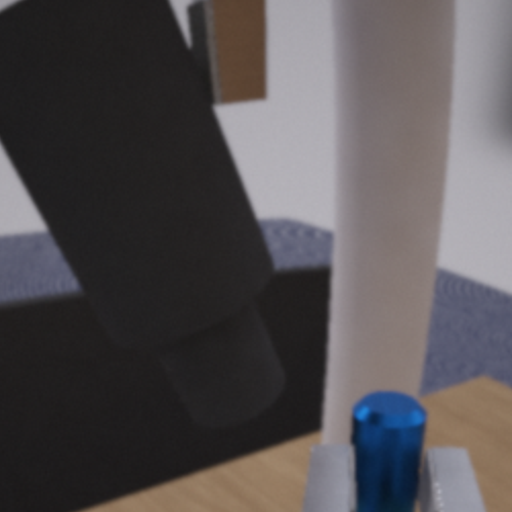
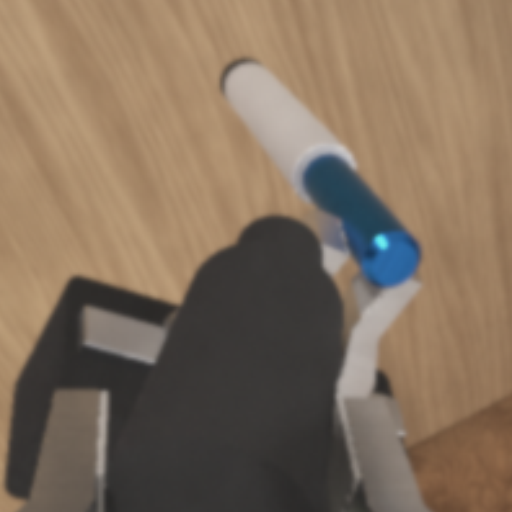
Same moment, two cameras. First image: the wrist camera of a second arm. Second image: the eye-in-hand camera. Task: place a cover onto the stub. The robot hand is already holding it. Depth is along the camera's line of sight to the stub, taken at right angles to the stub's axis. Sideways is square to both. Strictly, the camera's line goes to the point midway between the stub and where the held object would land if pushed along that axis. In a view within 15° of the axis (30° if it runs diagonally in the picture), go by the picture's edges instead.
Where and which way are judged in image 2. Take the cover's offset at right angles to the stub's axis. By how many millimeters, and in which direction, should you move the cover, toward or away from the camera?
24.3 mm away from the camera
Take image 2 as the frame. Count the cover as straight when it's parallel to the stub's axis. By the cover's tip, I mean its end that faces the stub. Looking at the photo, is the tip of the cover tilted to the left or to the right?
To the right.
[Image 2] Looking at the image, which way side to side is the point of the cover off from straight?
Right
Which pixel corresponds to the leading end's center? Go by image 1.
(237, 394)
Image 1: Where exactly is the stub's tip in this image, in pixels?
(390, 402)
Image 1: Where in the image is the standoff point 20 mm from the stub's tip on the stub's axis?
(396, 313)
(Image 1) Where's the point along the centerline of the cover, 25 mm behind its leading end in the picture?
(188, 291)
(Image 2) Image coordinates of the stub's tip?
(395, 264)
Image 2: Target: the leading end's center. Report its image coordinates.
(279, 253)
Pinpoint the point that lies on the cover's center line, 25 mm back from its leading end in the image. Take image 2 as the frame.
(264, 313)
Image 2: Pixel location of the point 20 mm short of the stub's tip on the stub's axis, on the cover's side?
(426, 306)
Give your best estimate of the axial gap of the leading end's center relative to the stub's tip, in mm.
4.0 mm
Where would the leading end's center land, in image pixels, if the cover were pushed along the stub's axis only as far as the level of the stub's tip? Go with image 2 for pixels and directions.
(275, 246)
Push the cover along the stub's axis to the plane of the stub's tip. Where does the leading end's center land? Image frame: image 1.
(238, 412)
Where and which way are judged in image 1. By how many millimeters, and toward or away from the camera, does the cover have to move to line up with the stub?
7.1 mm away from the camera.
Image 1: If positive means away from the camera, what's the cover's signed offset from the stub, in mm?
-7.1 mm
